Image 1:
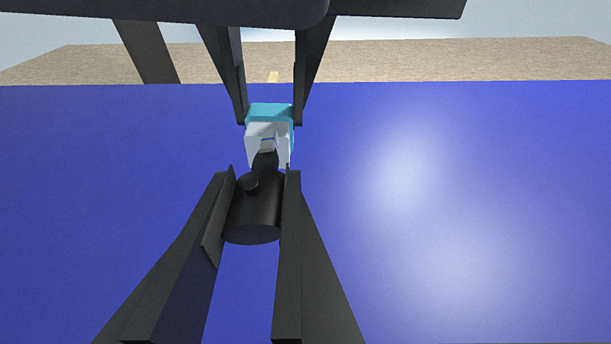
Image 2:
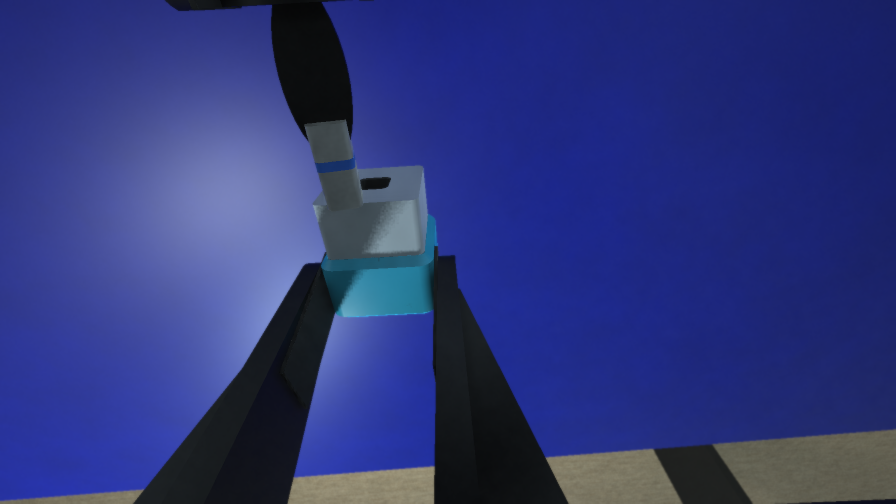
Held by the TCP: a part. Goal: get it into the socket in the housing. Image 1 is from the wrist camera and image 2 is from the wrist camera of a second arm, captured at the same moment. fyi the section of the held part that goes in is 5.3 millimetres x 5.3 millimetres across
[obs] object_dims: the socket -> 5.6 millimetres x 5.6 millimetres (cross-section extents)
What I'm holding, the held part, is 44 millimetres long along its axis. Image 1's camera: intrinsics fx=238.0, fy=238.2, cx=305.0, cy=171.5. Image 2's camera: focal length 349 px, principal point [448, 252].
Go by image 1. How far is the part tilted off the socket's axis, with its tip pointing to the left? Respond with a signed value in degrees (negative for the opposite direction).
-1.3
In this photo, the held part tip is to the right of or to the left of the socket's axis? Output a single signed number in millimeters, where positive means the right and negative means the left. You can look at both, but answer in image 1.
0.2
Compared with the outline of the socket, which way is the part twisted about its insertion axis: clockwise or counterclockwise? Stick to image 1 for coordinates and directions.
It's twisted counterclockwise.
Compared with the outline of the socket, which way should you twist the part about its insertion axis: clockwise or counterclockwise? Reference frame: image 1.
Twist it clockwise.
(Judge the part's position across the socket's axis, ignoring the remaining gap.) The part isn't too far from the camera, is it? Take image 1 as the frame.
No, it isn't.
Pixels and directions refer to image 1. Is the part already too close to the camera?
Yes
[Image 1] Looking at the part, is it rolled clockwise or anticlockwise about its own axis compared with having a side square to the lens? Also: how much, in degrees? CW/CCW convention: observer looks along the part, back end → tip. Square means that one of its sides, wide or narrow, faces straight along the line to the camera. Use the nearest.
anticlockwise, 24.5 degrees
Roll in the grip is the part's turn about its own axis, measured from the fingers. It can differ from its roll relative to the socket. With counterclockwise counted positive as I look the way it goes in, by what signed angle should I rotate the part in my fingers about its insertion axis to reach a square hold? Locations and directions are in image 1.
-8.4°
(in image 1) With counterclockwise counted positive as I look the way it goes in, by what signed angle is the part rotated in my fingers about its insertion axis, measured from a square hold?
8.4°
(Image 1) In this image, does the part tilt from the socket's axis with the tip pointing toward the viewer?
no
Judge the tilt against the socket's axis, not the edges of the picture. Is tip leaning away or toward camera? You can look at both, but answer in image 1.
away
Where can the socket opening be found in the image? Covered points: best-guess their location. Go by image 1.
[267, 153]
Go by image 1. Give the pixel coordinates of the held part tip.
[271, 134]
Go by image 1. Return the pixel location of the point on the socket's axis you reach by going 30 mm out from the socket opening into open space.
[258, 214]
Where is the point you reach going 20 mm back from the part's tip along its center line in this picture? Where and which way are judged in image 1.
[264, 169]
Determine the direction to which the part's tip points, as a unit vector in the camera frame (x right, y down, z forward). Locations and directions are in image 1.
[0.00, -0.66, 0.75]
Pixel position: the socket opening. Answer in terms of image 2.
[373, 183]
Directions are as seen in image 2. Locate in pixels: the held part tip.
[346, 202]
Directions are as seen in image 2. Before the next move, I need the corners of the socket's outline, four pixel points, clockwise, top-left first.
[361, 178], [390, 177], [386, 188], [354, 190]
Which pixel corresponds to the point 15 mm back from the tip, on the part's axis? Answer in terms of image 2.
[321, 99]
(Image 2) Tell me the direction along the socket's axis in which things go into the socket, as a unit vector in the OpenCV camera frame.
[0.06, 0.85, 0.53]
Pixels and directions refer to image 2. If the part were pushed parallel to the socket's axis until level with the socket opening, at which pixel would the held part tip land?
[347, 208]
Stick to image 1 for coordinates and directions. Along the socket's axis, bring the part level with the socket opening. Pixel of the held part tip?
[271, 132]
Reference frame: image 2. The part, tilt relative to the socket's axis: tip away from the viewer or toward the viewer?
away
